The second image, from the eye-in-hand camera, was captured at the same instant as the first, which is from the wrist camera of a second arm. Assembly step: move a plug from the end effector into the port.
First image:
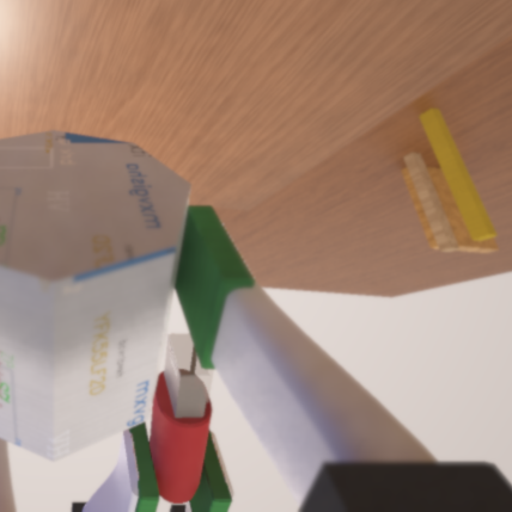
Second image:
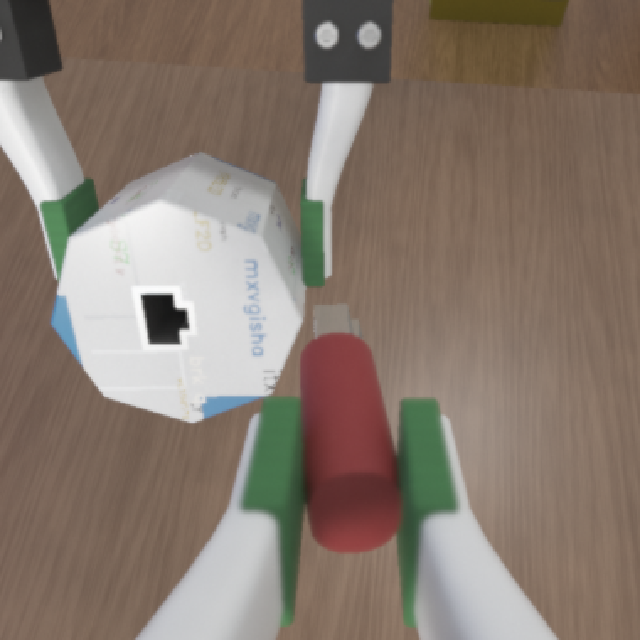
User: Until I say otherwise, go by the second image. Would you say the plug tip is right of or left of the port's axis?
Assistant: Right
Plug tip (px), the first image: [188, 353]
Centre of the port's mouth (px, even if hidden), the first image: [39, 345]
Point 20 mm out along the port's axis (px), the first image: [40, 401]
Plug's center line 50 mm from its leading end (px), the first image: [172, 474]
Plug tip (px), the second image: [331, 330]
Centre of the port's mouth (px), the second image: [161, 319]
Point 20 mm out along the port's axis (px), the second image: [134, 371]
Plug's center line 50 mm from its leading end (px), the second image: [355, 511]
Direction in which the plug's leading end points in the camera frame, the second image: [-0.09, -0.48, 0.87]
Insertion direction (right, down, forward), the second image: [-0.05, -0.48, 0.88]
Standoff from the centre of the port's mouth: 3.7 mm
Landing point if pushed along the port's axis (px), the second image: [330, 321]
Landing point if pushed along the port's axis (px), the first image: [190, 341]
